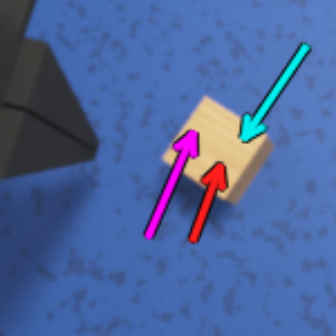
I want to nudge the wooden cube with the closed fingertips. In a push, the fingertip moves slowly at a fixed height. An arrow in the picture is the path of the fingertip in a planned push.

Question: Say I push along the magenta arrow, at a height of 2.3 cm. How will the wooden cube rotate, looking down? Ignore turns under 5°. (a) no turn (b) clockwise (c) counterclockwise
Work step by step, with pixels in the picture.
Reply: The push goes from (148, 235) to (192, 134).
In the picture, it goes mostly up.
The center of mass is at (221, 152).
The push's line passes left of the center of mass.
Pushing up, left of the center of mass, turns it clockwise.
Answer: b
